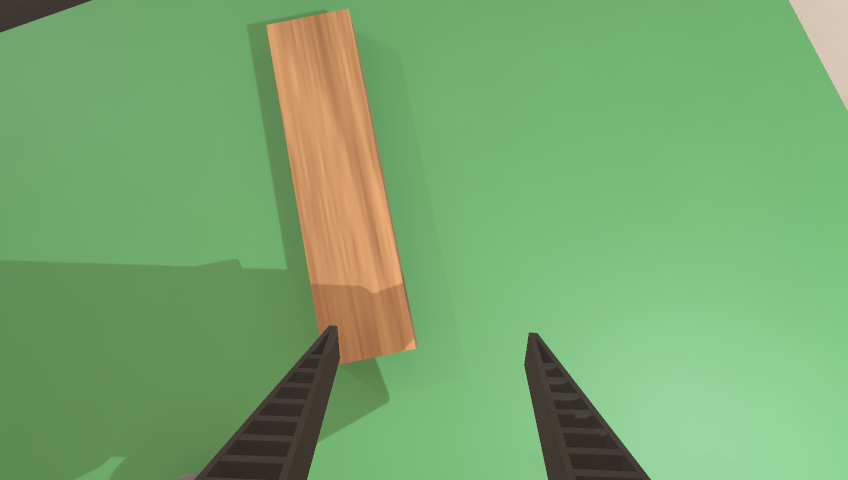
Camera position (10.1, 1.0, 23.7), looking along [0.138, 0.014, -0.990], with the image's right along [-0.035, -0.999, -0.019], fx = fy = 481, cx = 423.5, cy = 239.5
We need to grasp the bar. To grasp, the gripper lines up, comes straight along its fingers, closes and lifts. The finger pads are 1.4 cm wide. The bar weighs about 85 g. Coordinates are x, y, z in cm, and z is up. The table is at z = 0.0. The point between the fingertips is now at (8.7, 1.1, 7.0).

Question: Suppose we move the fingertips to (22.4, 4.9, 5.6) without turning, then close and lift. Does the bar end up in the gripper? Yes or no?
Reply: No

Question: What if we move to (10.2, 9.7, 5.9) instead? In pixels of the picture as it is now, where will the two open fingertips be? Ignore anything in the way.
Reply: (110, 309) and (282, 314)

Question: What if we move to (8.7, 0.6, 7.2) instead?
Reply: (351, 342) and (541, 349)

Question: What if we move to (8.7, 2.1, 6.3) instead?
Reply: (313, 341) and (492, 348)
